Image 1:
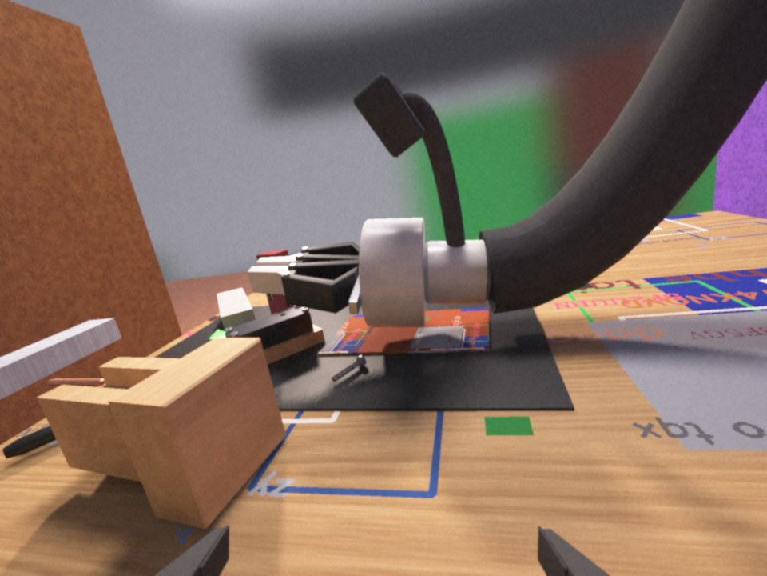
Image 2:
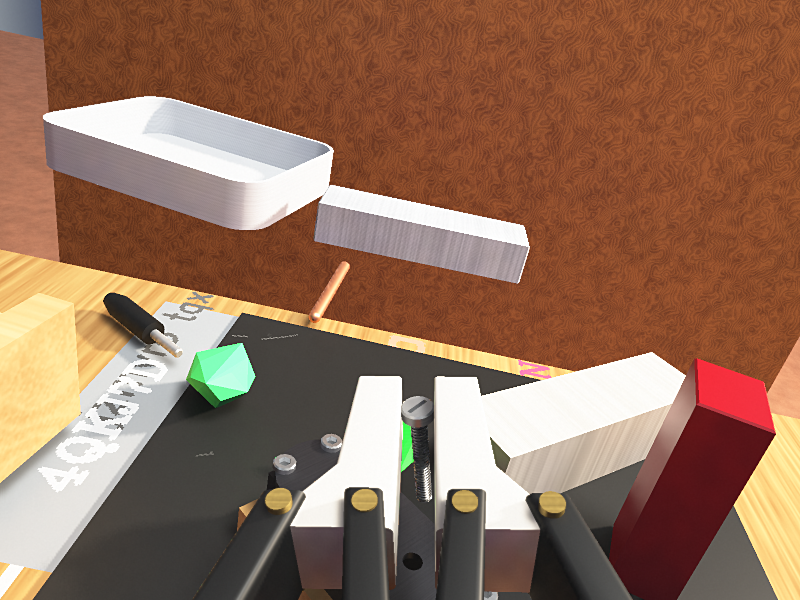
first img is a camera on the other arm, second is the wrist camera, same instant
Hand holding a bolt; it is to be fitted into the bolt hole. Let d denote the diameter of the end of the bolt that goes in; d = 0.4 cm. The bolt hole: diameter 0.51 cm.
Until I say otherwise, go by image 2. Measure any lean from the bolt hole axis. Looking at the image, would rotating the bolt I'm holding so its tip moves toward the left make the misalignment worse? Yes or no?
No
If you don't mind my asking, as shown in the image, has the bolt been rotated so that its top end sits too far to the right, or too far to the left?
Its top end sits 13° too far to the left.
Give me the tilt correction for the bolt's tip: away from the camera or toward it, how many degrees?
Toward the camera, 7°
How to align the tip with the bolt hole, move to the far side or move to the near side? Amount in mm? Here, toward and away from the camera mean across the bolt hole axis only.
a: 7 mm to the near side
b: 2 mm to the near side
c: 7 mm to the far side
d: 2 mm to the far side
a
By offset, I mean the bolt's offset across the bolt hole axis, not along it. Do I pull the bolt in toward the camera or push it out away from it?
Pull it in toward the camera, 7 mm.
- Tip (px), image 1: [271, 300]
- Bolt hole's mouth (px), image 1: [283, 314]
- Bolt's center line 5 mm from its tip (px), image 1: [269, 295]
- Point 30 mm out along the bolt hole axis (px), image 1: [274, 281]
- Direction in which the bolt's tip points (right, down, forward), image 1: [0.13, 0.85, 0.51]
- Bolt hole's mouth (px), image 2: [412, 561]
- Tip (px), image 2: [424, 496]
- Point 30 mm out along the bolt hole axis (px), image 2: [438, 471]
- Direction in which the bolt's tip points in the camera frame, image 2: [0.06, 0.86, 0.51]
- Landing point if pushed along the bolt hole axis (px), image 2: [412, 536]
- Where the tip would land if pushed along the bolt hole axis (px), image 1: [275, 315]
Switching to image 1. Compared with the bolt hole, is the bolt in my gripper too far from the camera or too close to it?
It's too far from the camera.
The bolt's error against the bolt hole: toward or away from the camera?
Away
